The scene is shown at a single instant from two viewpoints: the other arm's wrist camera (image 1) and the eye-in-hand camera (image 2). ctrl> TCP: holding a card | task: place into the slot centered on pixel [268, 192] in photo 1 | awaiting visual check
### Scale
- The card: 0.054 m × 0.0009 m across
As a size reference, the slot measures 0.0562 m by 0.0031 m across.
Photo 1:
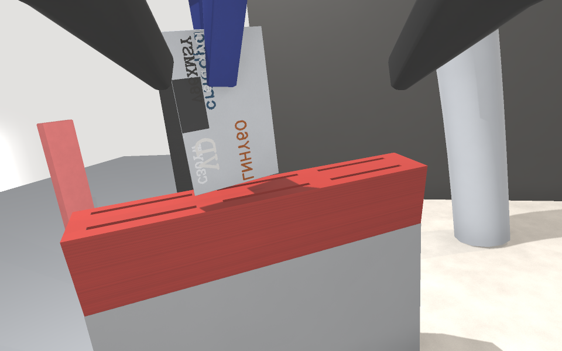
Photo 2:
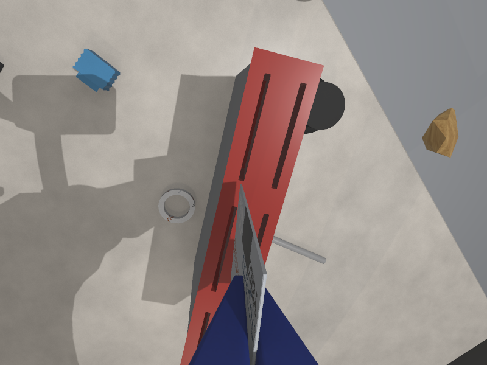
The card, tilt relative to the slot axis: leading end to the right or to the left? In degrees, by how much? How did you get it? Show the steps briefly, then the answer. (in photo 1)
Leading end at [239, 183]
50 mm back along its center line: [225, 98]
If it were straight, that would be at [230, 99]
The difference has a component of 5.3 px to the left
At about 1.84 px/mm, that's 5.3 / 1.84 = 2.9 mm
Its back end leans asin(2.9 / 50) = 3° that way, so its leading end points to the right
Answer: 3° right

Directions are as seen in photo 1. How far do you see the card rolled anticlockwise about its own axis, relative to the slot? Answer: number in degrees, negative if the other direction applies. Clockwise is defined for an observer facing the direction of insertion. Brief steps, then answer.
Across its leading end, its midline runs from [197, 195] to [276, 173]
Matched to the slot, that would run from [196, 193] to [278, 174]
So it's rolled about 8° anticlockwise
Answer: +8

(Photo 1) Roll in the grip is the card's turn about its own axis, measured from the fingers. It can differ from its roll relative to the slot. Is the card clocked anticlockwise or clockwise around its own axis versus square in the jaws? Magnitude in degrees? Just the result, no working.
3° clockwise

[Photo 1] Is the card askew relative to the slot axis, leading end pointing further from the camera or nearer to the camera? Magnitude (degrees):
4° nearer
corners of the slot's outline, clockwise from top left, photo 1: [222, 200], [308, 182], [310, 184], [223, 202]
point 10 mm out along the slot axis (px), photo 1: [267, 176]
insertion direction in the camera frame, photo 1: [0.05, 0.93, 0.36]
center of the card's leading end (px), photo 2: [236, 231]
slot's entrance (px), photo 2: [223, 250]
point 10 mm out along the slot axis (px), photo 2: [222, 259]
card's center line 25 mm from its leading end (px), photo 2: [238, 254]
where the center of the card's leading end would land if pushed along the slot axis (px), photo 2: [236, 226]
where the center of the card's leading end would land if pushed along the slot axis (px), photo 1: [240, 194]

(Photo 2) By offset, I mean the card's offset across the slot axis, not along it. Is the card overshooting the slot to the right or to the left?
right

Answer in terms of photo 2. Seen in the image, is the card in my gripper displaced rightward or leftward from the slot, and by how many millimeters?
Rightward, 5.7 mm
